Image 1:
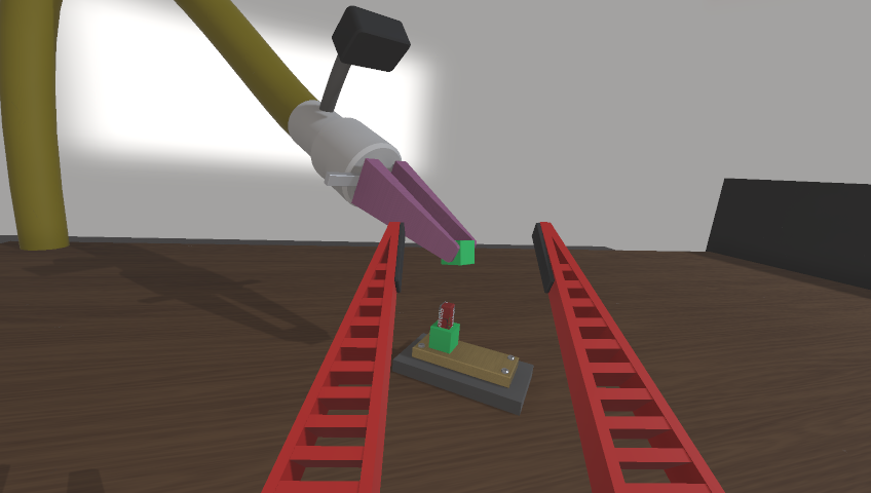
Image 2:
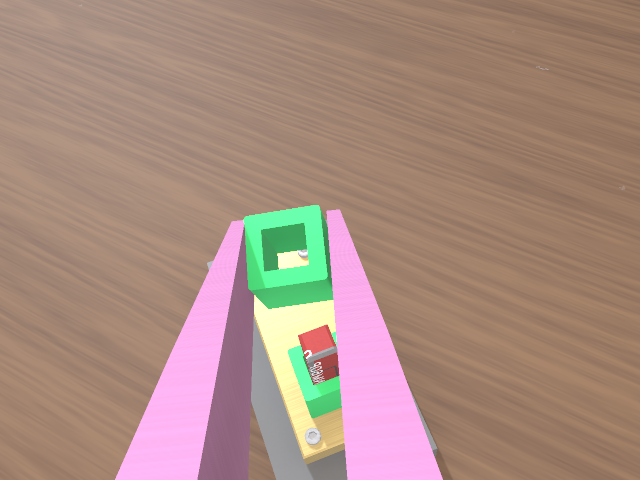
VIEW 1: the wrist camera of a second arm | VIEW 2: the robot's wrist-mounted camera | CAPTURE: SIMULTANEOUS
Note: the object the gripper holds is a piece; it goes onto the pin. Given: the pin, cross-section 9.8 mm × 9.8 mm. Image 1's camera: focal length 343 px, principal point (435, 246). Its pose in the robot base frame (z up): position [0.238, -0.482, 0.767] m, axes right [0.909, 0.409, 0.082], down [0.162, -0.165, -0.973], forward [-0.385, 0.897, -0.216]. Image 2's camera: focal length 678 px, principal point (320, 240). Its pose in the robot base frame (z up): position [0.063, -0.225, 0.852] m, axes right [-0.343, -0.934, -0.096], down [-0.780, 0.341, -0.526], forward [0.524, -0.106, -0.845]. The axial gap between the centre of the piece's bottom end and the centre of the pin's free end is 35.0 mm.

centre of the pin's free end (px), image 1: (447, 304)
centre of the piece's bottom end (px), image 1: (458, 264)
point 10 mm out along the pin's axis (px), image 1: (448, 292)
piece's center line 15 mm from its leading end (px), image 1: (457, 244)
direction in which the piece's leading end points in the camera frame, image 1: [0.01, 1.00, 0.03]
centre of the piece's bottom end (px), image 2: (299, 269)
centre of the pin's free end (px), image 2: (317, 341)
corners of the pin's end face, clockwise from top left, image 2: (301, 335), (325, 326), (334, 348), (309, 357)
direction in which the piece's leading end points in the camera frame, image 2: [0.16, 0.34, 0.93]
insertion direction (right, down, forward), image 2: [0.10, 0.53, 0.85]
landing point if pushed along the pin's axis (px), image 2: (313, 325)
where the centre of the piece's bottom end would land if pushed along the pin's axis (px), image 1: (453, 305)
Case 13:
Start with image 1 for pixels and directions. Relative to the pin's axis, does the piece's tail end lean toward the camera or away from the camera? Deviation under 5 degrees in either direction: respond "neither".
away
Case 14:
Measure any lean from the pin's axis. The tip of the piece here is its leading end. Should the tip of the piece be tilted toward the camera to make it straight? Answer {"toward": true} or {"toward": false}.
{"toward": false}
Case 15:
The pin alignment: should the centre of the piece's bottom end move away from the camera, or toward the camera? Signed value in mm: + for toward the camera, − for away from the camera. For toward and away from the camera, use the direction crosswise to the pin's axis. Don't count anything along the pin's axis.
-2.5
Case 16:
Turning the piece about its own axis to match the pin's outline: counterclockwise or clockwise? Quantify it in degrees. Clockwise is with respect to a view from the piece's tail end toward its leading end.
counterclockwise, 16 degrees
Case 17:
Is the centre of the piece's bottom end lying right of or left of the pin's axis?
right
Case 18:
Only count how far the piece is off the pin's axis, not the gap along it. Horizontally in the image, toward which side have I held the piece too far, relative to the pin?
The right.
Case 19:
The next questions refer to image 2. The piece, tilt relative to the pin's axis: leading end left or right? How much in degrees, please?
right, 7 degrees
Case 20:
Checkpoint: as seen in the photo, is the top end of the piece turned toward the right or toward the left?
left
